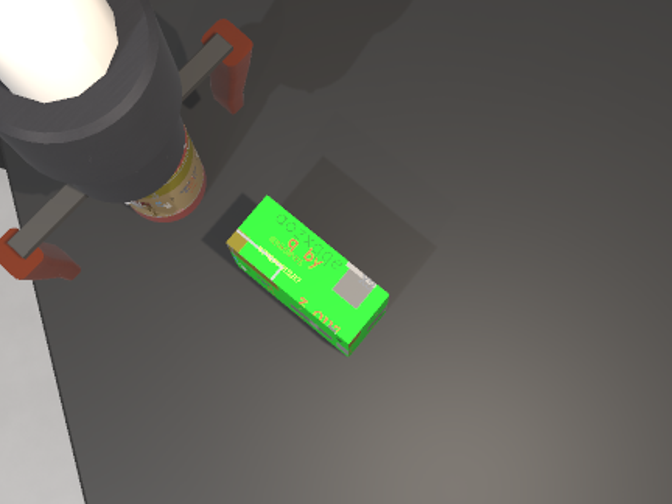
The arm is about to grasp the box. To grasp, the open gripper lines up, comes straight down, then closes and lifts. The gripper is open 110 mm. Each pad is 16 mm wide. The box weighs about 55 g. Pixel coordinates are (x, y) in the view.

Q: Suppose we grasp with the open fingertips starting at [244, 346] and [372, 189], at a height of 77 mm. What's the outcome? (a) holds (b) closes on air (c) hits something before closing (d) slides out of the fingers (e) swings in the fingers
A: b
